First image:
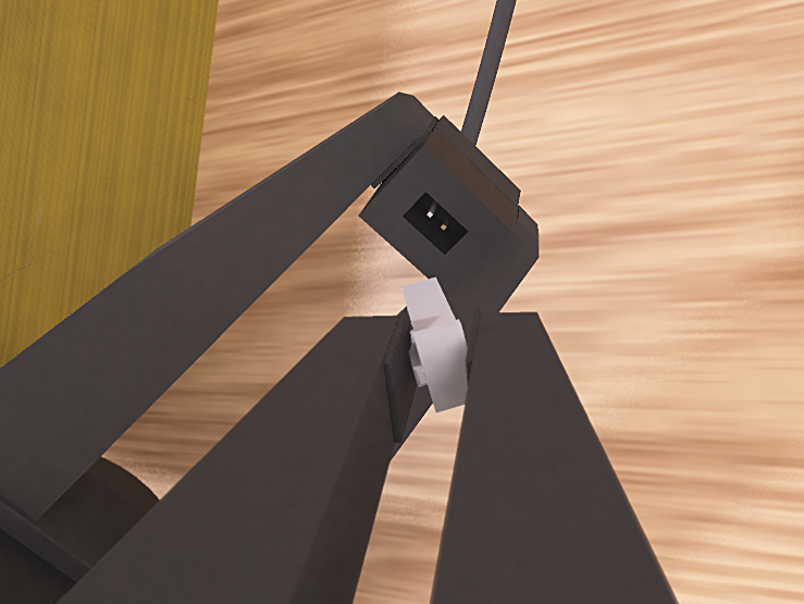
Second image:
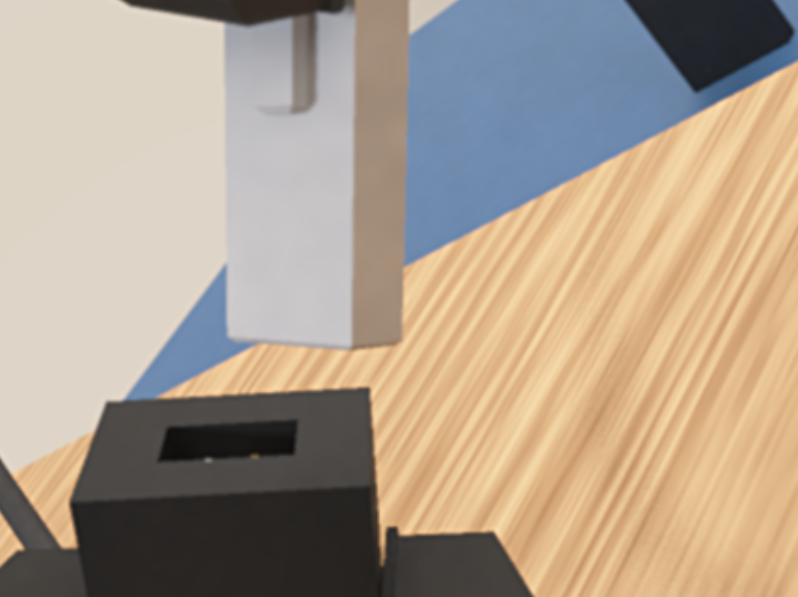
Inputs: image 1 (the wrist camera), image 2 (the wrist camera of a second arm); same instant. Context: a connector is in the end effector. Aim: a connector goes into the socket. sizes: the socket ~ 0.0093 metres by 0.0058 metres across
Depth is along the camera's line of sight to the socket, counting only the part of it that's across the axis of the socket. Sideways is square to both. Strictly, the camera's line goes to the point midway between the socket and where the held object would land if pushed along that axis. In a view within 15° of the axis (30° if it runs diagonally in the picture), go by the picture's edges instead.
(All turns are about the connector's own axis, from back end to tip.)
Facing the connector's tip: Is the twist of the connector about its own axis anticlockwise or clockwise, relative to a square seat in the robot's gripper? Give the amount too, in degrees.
11 deg clockwise
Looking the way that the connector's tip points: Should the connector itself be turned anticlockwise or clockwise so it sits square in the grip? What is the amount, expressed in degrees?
11 deg clockwise
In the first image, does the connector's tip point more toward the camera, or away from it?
Away
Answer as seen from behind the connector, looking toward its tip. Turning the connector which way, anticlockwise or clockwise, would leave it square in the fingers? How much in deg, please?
11 deg clockwise
